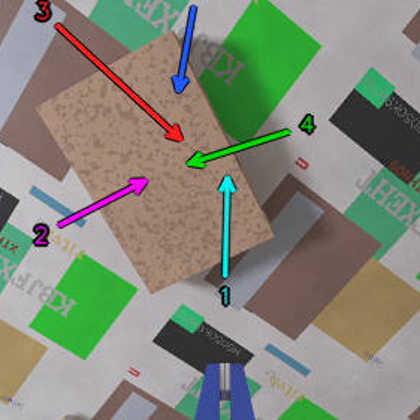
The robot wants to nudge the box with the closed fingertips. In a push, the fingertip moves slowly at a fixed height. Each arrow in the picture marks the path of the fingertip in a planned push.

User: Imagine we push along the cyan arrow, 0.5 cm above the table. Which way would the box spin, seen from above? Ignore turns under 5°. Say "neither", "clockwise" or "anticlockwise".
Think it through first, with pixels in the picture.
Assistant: The push goes from (225, 275) to (227, 178).
In the picture, it goes mostly up.
The center of mass is at (163, 170).
The push's line passes right of the center of mass.
Pushing up, right of the center of mass, turns it counterclockwise.
Answer: anticlockwise
